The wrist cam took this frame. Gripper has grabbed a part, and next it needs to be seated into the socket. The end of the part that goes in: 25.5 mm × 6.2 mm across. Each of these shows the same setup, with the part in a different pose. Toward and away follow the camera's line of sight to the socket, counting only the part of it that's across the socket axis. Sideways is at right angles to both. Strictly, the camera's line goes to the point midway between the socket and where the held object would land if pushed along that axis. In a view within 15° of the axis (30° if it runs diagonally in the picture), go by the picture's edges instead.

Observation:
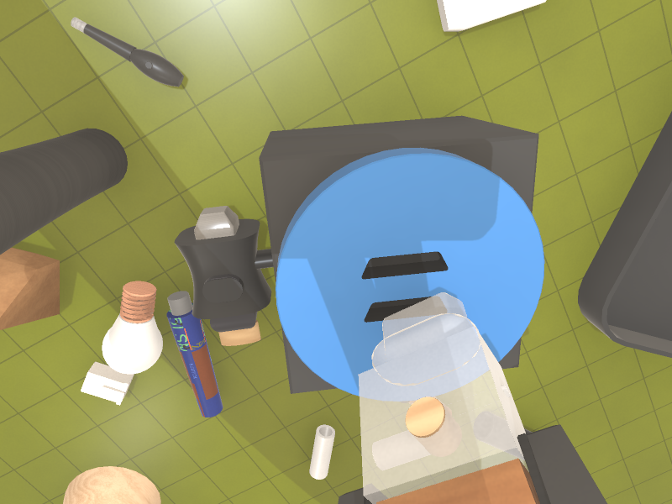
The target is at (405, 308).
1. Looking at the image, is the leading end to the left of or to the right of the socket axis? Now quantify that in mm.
3 mm right
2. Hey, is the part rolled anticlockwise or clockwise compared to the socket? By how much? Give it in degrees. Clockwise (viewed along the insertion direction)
29° anticlockwise
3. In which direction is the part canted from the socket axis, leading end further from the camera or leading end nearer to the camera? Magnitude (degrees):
10° nearer
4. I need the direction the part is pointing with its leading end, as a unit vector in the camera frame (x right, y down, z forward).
[0.00, -0.57, 0.82]

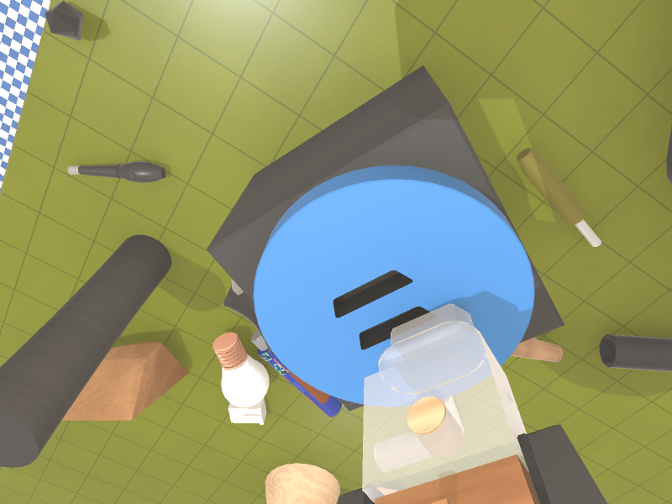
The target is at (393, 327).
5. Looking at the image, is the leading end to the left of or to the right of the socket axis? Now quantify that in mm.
9 mm right
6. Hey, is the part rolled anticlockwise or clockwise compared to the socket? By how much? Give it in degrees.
1° clockwise
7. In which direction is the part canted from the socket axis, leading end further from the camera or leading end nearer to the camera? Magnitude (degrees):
0°
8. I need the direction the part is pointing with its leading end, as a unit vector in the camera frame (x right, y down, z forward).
[0.06, -0.50, 0.87]

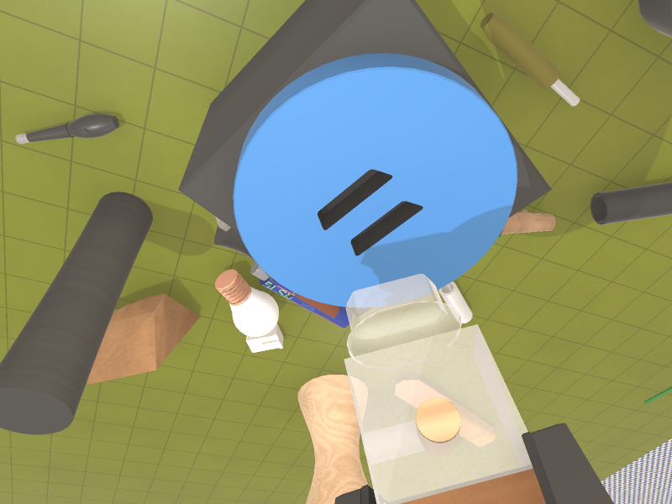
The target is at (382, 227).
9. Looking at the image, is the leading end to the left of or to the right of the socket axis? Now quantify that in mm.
2 mm left
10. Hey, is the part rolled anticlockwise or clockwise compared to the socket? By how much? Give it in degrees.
32° clockwise
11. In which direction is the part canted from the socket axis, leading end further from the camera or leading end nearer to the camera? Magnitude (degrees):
10° nearer
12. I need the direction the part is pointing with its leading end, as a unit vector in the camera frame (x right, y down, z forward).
[-0.19, -0.73, 0.66]

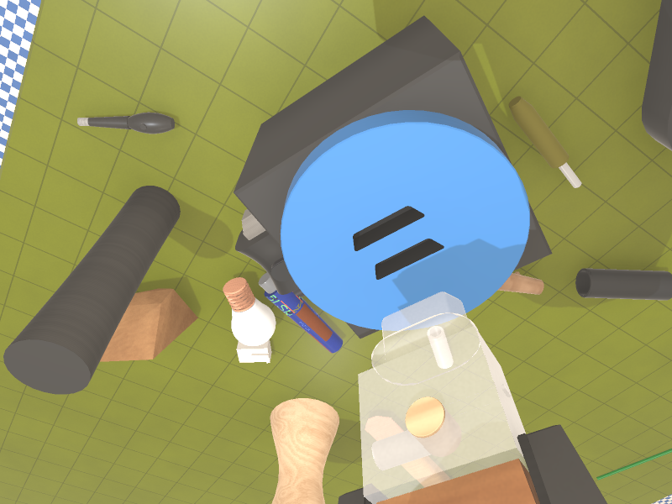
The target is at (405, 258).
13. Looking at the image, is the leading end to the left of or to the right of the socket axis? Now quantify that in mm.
0 mm
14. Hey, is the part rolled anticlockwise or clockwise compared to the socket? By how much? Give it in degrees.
0°
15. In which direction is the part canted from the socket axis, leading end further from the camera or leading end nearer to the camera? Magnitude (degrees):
0°
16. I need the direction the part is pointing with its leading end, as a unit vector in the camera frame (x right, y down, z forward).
[0.00, -0.58, 0.82]

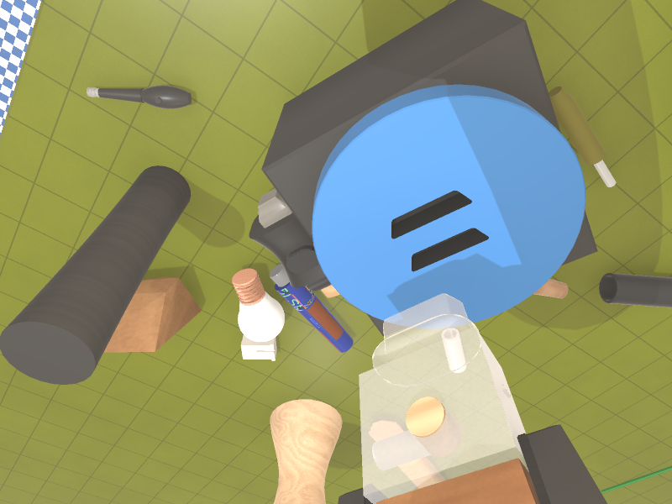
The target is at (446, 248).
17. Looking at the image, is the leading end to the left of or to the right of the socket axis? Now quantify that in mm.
13 mm left
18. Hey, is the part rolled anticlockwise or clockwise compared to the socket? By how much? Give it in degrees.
3° anticlockwise
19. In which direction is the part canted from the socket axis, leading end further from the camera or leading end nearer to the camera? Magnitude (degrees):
0°
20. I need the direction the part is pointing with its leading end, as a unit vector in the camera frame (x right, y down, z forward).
[0.00, -0.57, 0.82]

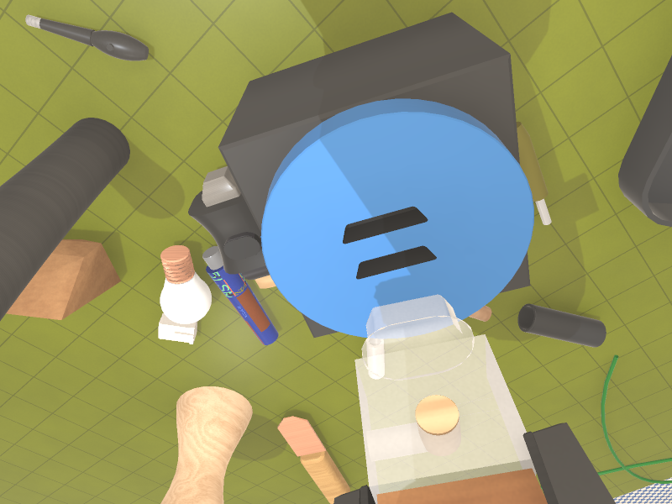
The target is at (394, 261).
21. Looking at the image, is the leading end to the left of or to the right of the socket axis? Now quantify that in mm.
1 mm right
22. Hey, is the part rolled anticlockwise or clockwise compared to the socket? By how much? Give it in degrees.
5° clockwise
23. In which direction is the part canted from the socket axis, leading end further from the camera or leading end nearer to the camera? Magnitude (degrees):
2° nearer
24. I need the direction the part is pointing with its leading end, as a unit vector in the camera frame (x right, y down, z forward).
[-0.06, -0.60, 0.80]
